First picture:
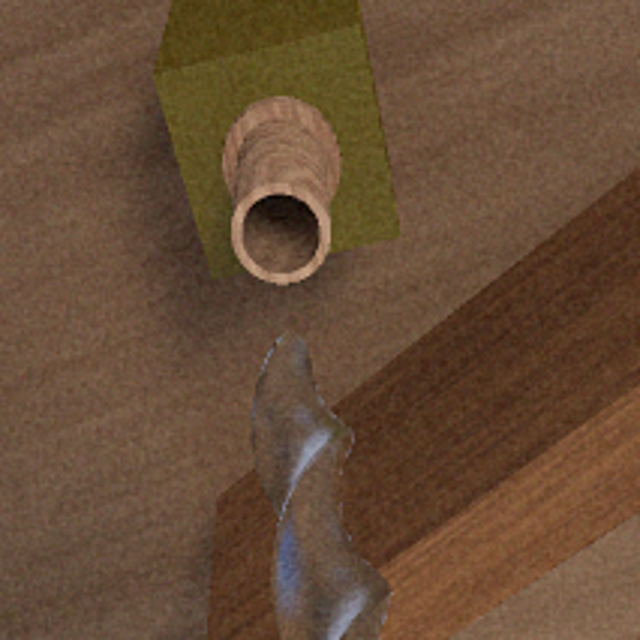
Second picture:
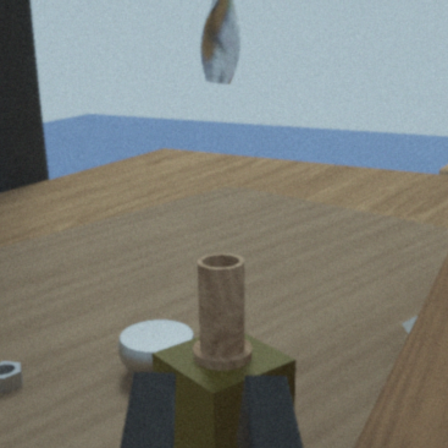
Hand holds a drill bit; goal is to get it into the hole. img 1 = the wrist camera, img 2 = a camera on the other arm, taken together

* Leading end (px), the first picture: [291, 377]
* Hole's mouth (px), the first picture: [280, 234]
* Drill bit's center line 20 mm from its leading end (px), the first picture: [311, 486]
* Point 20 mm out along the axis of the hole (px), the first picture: [279, 300]
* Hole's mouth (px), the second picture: [220, 261]
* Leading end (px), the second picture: [217, 82]
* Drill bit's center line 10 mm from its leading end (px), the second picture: [220, 38]
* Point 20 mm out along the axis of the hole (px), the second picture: [219, 186]
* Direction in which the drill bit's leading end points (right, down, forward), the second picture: [-0.05, 0.93, 0.38]
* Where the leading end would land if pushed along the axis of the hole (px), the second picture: [221, 257]
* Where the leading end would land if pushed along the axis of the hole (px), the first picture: [291, 213]

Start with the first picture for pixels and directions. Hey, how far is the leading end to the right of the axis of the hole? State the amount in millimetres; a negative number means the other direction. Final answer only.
1.3

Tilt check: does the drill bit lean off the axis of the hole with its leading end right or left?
Left

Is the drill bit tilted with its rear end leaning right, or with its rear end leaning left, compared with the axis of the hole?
Right

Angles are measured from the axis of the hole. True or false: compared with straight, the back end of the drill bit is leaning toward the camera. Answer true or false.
false

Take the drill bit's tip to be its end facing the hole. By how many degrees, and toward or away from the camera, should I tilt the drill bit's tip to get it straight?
1.7 degrees, away from the camera.

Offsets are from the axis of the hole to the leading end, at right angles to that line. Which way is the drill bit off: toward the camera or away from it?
Toward the camera, 2.6 mm.

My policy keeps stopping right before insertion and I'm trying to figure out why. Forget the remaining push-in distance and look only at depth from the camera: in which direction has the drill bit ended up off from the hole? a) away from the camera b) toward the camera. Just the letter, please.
b

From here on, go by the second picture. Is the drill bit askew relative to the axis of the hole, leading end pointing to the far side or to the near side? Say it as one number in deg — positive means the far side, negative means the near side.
-0.4

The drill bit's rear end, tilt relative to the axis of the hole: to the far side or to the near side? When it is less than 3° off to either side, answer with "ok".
ok

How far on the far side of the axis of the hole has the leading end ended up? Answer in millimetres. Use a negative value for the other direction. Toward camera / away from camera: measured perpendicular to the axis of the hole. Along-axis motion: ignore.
2.9

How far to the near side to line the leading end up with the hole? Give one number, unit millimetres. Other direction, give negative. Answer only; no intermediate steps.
2.9

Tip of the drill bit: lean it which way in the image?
Right

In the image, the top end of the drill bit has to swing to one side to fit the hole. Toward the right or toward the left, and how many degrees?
Toward the left, 5.3°
